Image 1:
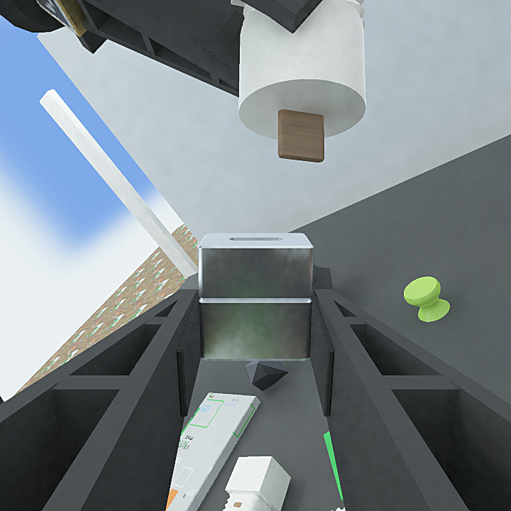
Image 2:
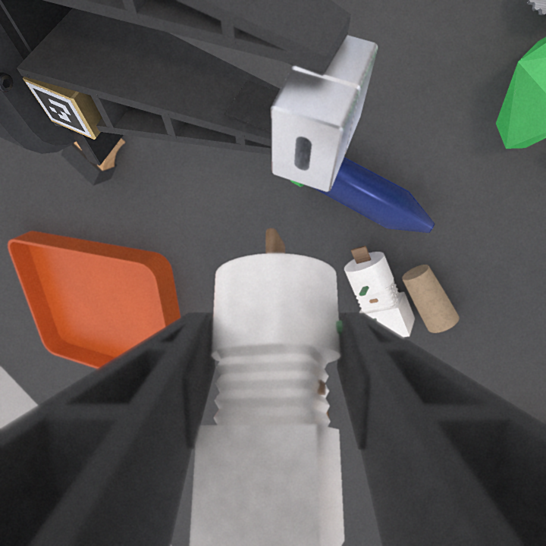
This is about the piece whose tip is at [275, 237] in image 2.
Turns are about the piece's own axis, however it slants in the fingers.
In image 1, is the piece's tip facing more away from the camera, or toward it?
Toward
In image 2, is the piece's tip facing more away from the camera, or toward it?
Away
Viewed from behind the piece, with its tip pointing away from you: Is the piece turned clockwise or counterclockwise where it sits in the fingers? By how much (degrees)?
Counterclockwise, 15°
